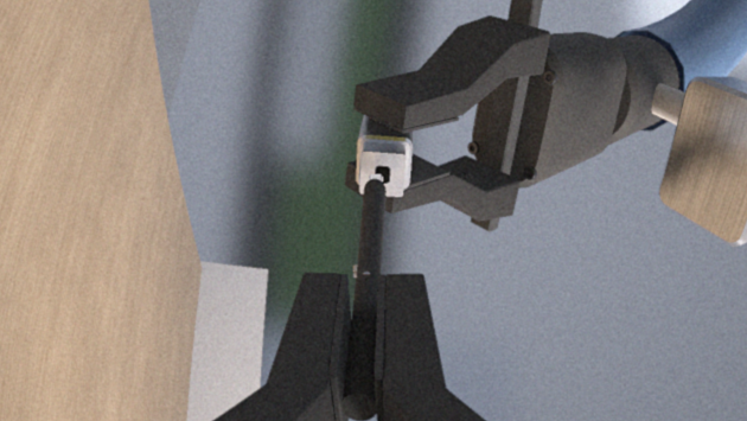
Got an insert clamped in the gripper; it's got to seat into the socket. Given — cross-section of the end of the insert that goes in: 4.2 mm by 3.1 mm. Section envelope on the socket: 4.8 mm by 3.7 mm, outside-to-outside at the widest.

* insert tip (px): [375, 181]
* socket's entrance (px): [382, 174]
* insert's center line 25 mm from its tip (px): [370, 244]
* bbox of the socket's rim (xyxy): [374, 165, 390, 183]
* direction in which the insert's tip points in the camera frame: [-0.01, -0.35, 0.94]
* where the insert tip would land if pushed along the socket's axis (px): [376, 174]
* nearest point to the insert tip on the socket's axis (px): [381, 181]
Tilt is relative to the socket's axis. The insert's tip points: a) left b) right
a
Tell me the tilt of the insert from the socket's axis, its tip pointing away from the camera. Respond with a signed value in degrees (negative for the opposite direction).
-1.5
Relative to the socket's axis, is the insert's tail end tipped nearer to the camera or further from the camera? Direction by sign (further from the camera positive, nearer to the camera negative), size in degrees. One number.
1.5
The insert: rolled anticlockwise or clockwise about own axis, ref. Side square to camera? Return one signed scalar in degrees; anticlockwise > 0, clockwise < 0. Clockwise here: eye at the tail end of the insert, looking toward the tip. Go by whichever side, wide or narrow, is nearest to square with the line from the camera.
5.0
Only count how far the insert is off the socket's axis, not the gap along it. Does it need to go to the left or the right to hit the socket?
right
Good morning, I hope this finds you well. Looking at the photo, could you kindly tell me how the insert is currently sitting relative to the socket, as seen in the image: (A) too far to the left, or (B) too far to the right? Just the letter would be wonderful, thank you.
A
